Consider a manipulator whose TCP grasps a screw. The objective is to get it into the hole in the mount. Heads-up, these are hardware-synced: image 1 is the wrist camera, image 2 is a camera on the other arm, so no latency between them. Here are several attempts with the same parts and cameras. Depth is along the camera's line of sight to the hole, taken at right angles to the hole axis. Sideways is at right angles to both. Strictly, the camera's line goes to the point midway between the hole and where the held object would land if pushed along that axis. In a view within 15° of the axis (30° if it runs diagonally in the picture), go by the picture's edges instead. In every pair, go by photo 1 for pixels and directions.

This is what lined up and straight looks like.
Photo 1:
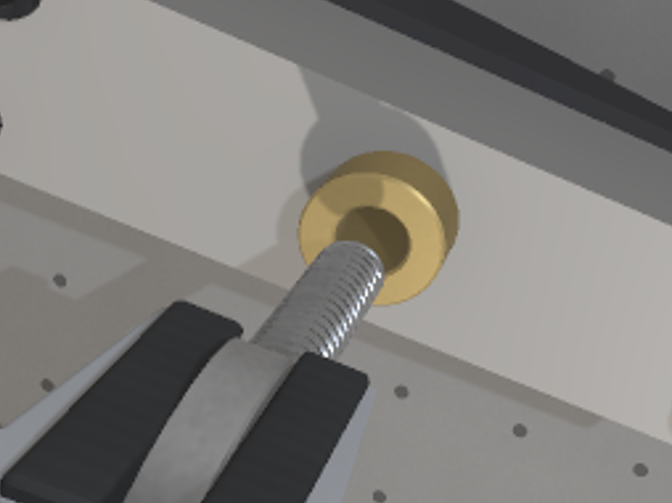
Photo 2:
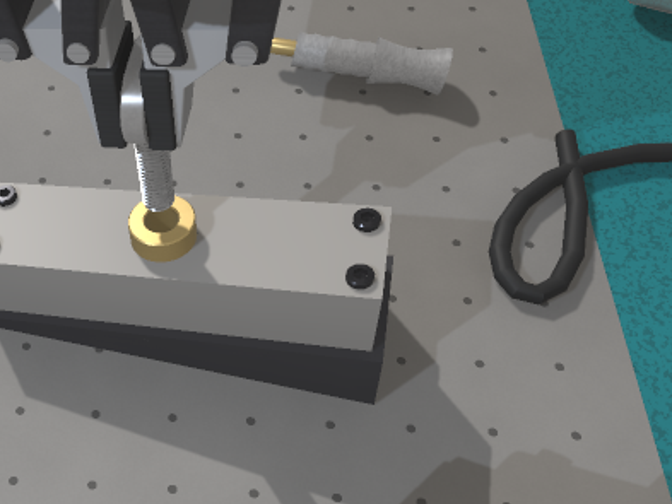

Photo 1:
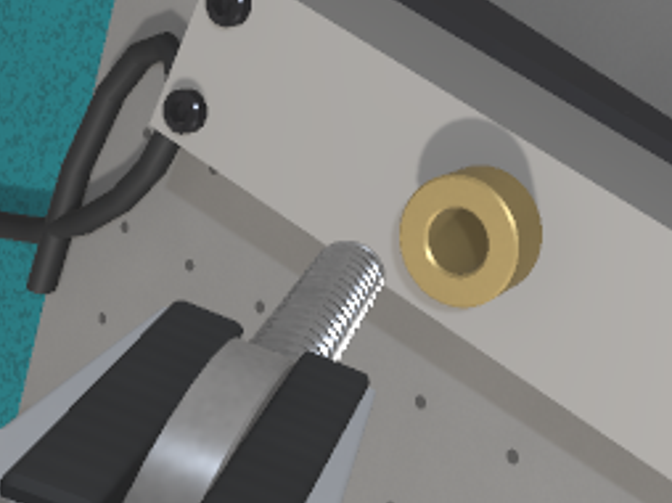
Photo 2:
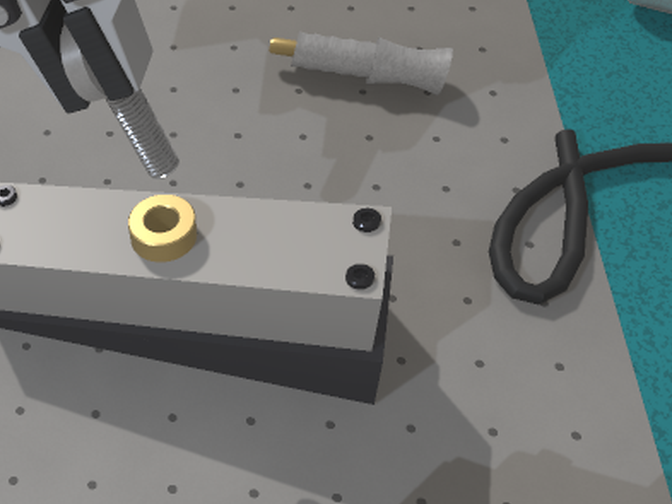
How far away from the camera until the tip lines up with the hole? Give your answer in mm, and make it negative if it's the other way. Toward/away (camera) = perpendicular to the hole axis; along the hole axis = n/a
-1.5
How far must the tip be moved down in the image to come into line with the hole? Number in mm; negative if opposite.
1.9

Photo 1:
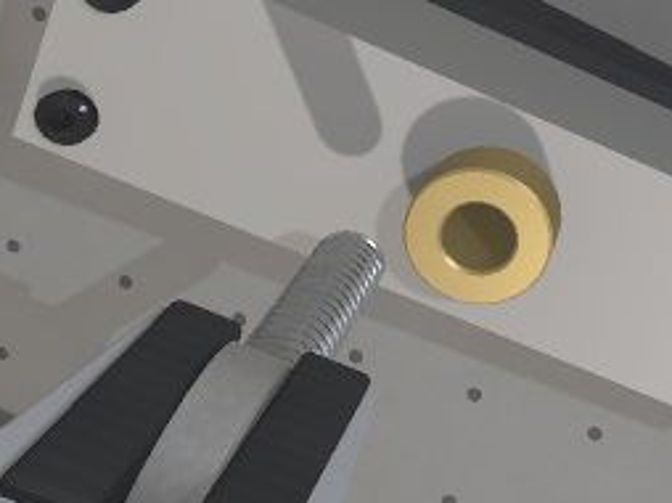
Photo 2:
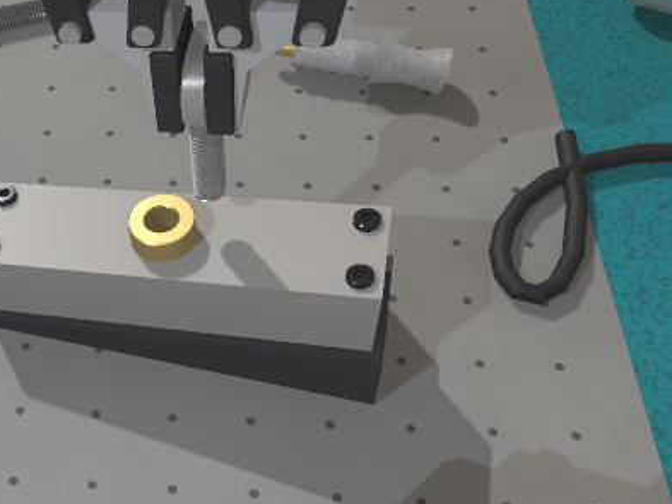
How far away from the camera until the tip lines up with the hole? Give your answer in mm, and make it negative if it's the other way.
-7.0
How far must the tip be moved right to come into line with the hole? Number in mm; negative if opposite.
10.8

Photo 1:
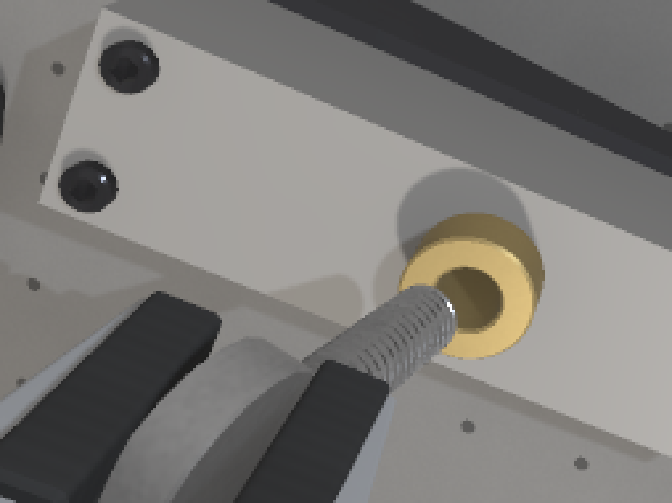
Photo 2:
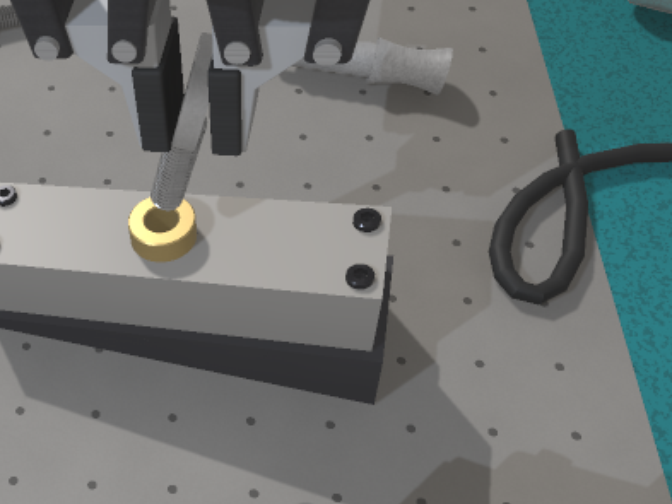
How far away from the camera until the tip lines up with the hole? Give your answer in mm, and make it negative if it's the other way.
4.7
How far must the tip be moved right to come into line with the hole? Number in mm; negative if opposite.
3.4

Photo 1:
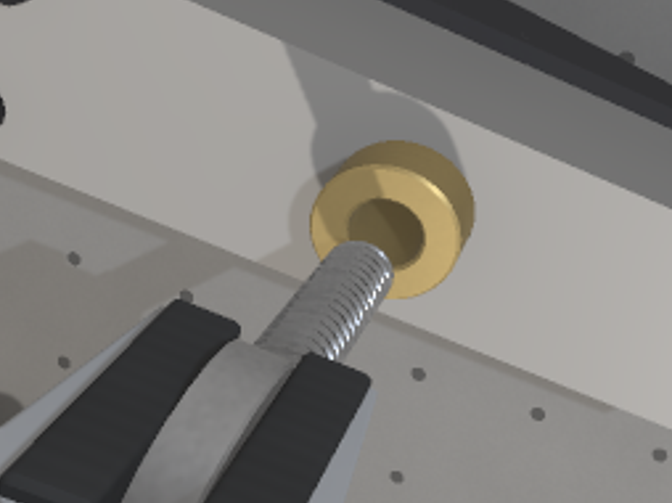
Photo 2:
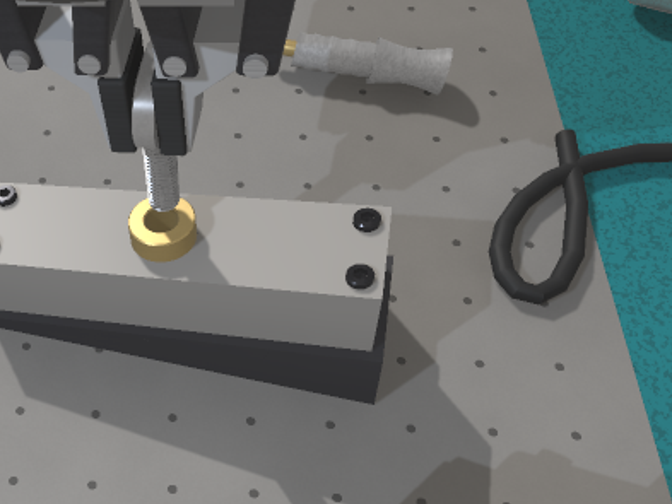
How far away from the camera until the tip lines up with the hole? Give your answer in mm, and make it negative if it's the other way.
-2.8
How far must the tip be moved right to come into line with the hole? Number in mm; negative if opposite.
0.1

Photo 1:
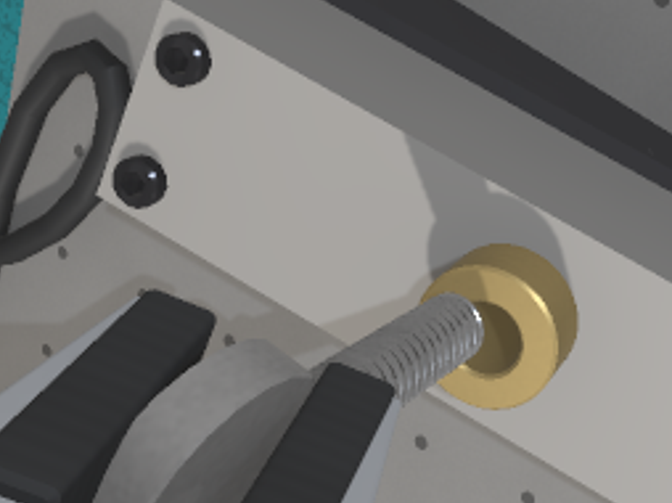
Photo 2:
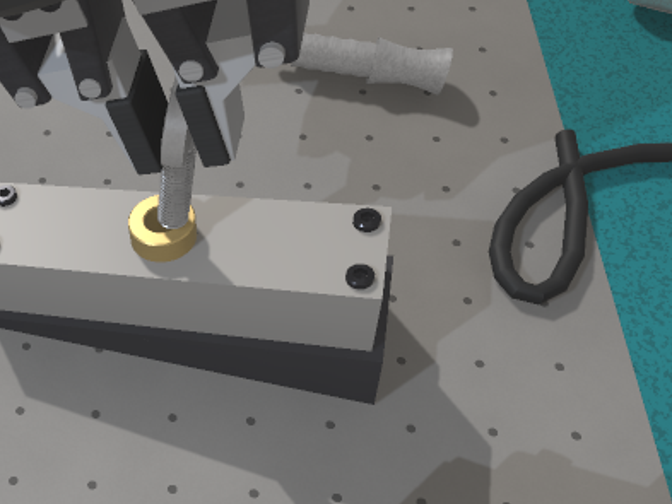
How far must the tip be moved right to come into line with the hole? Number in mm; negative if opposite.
3.4
